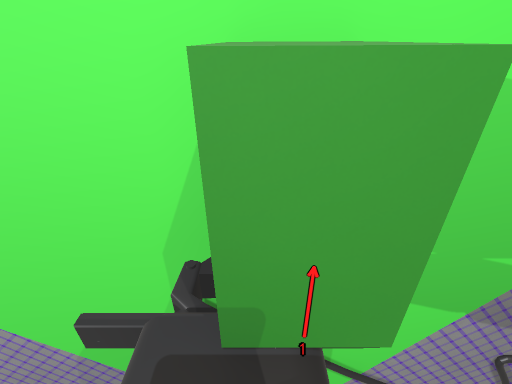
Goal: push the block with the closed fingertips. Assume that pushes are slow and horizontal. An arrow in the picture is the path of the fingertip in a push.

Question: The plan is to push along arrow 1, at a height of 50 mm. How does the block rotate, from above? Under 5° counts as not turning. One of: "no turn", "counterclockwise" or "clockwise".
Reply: no turn
